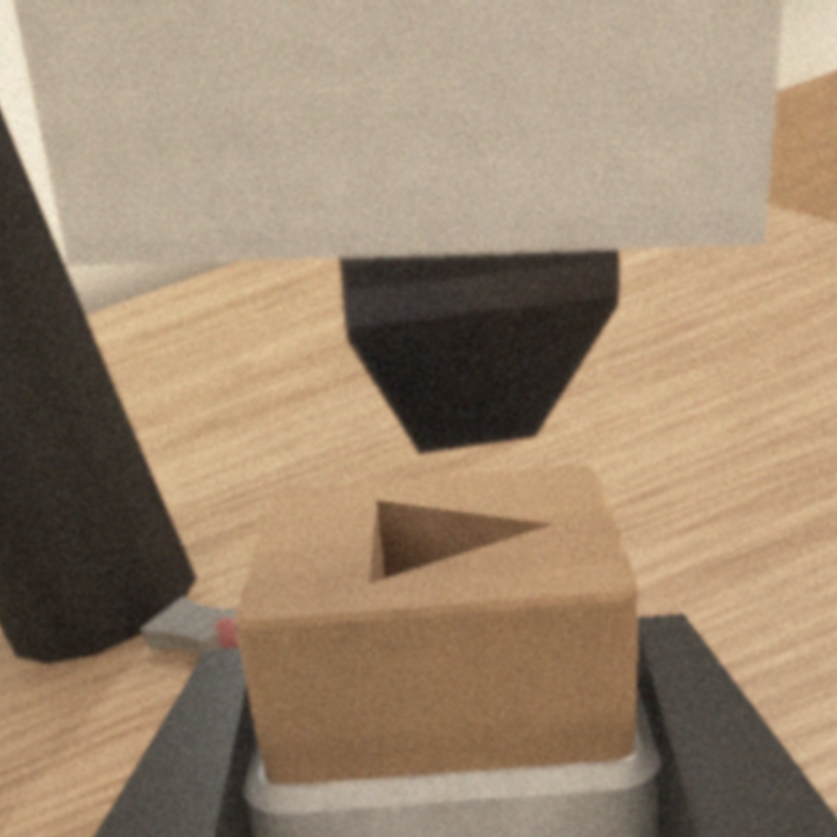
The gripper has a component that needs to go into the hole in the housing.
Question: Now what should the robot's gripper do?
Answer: Swing the component's tail end 3 deg toward the camera, pivoting on its tip. Twist it 14 deg counterclockwise, as seen from its tail end. Move the component 2 mm left and 12 mm away from the camera. Then slide it straight in.
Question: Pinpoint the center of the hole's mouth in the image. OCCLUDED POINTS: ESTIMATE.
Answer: [433, 534]
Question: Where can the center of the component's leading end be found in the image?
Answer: [467, 437]
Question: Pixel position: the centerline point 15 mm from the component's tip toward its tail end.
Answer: [451, 103]
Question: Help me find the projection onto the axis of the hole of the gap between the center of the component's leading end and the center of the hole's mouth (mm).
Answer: 10 mm
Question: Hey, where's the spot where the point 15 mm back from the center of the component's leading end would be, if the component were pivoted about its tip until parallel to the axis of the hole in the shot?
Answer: [444, 105]
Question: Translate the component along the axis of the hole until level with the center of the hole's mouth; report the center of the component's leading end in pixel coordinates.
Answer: [479, 614]
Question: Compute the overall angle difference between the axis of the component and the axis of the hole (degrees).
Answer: 3 deg
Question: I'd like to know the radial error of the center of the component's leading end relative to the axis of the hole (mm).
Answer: 12 mm
